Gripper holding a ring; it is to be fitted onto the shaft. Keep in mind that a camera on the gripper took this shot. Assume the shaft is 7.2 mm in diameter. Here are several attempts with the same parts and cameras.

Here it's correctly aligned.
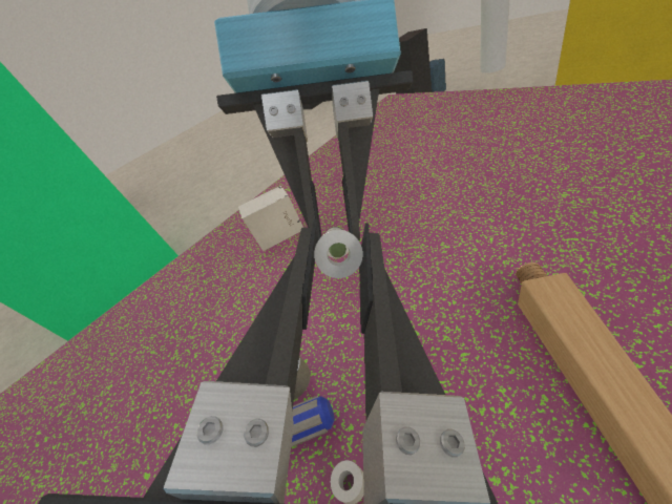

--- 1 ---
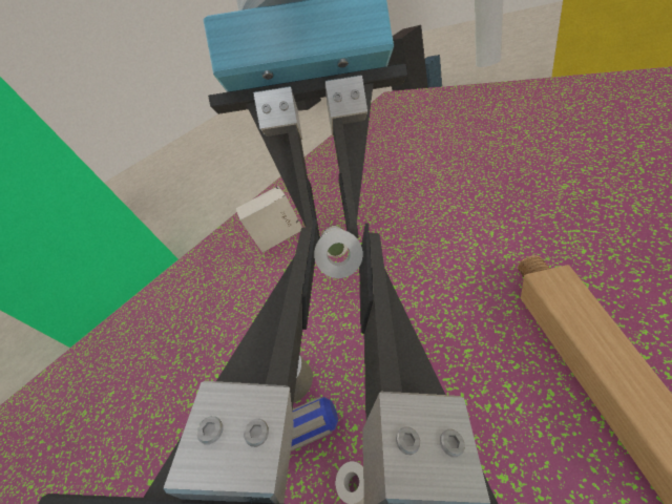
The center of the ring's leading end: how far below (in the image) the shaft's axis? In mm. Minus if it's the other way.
1
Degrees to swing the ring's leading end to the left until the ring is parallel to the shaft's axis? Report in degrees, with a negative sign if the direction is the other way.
0
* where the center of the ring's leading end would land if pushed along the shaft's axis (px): [337, 249]

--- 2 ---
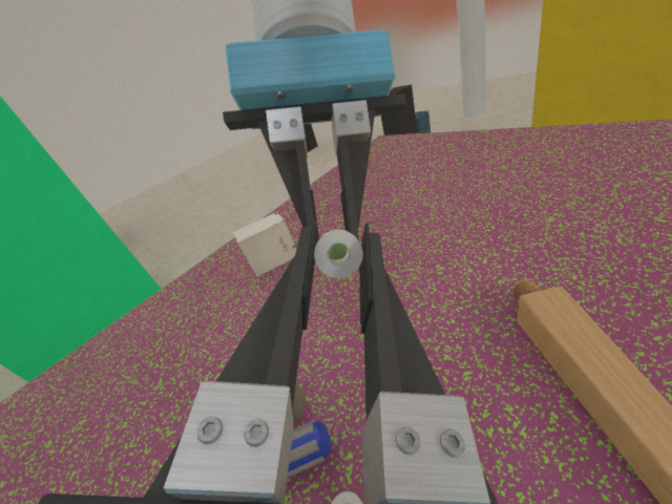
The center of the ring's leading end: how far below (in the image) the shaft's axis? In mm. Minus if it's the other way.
1
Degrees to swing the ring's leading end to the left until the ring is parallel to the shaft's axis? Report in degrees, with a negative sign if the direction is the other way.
2
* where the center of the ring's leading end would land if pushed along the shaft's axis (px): [336, 252]
